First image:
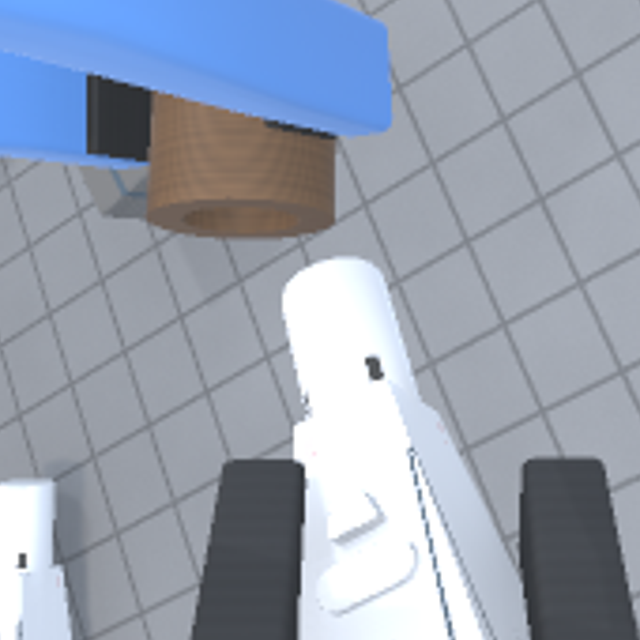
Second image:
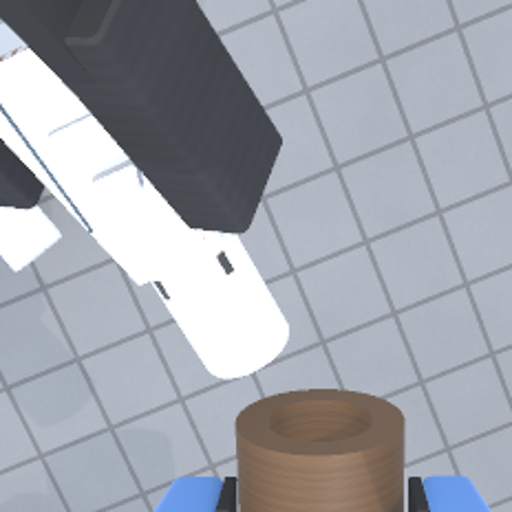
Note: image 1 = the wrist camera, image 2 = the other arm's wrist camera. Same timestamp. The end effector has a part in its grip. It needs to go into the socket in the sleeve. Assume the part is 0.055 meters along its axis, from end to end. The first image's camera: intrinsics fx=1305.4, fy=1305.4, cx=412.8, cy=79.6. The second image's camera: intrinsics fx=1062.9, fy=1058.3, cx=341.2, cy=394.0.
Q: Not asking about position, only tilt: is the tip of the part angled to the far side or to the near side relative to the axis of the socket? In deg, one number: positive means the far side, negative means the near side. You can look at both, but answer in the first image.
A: 25
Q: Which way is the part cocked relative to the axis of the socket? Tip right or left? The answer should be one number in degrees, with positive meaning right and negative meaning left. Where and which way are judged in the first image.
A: -12
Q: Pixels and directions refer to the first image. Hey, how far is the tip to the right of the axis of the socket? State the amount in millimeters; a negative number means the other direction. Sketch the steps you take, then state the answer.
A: Tip at (332, 288), socket at (241, 220)
Gap along the axis ≈ 9.2 mm
Pushed straight in, it lands at (332, 220)
Its miss has a component of 91.4 px right
Scale that way ≈ 7.38 px/mm
Offset = 91.4 / 7.38 = 12.4 mm
Answer: 12.4
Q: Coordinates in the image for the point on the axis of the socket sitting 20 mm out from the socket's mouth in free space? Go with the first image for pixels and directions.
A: (236, 370)
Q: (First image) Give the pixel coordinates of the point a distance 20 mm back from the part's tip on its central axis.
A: (366, 419)
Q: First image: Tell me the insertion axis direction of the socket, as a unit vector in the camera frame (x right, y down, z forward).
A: [-0.01, -0.95, 0.32]
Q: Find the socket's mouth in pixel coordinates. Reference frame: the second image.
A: (320, 419)
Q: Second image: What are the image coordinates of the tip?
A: (249, 349)
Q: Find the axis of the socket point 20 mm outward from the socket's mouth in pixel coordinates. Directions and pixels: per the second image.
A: (318, 292)
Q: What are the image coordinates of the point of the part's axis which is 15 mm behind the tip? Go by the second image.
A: (202, 272)
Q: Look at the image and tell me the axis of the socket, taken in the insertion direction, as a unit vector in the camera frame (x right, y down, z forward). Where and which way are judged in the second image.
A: [0.01, 0.93, 0.37]
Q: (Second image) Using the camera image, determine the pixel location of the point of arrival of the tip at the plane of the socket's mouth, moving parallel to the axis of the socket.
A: (251, 405)
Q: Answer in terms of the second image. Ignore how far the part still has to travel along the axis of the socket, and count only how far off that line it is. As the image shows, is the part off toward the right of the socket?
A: No
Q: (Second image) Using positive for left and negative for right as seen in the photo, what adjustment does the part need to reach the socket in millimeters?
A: -10.4 mm
